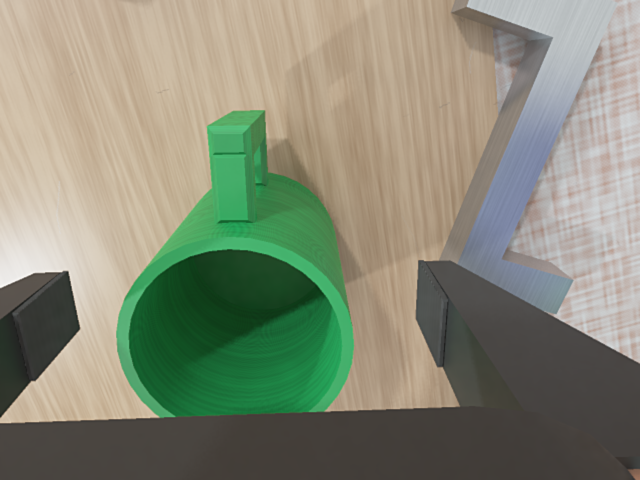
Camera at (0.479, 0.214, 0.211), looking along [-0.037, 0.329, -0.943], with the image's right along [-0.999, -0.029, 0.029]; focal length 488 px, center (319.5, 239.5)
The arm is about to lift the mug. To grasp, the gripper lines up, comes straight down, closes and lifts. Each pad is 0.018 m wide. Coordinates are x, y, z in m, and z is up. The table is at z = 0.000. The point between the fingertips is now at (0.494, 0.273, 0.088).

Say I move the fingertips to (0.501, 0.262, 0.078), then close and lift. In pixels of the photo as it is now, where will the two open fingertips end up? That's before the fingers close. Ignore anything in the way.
(62, 249) and (390, 240)

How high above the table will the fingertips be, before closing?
0.078 m

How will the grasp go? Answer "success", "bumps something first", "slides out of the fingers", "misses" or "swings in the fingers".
slides out of the fingers

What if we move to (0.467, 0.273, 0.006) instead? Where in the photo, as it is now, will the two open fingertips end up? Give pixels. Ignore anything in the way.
(222, 216) and (437, 210)

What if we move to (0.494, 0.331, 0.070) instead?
(120, 426) and (390, 416)
